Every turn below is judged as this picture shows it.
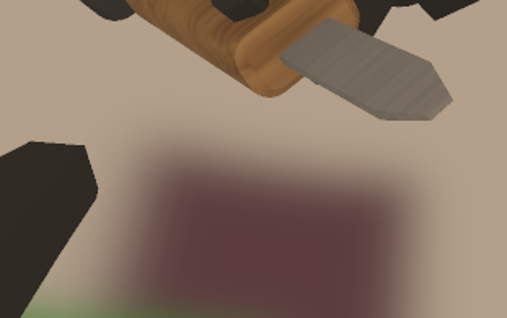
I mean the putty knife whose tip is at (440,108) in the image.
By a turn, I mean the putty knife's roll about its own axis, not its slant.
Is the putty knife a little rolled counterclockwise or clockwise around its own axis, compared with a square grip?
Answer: Clockwise
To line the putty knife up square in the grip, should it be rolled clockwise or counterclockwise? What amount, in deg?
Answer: Counterclockwise, 17°
